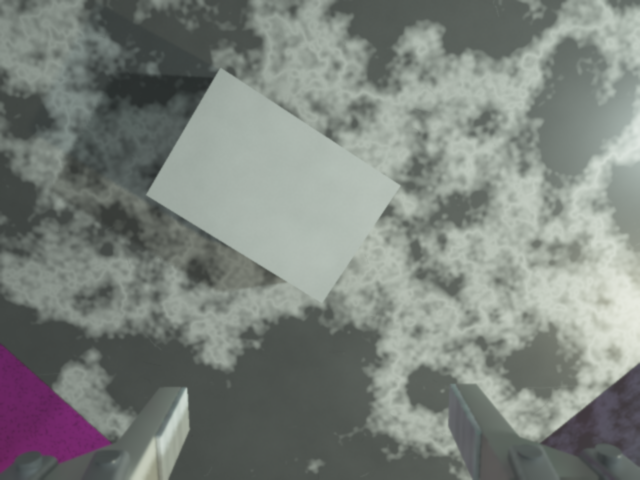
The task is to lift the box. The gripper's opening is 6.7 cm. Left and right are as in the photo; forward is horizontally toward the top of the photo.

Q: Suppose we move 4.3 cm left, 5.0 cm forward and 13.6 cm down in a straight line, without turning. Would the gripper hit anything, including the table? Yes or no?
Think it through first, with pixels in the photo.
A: Path of the gripper's tip: (318, 406) to (228, 174)
Height above the table: 19.4 cm to 5.8 cm
Nothing is in the way.
Answer: No
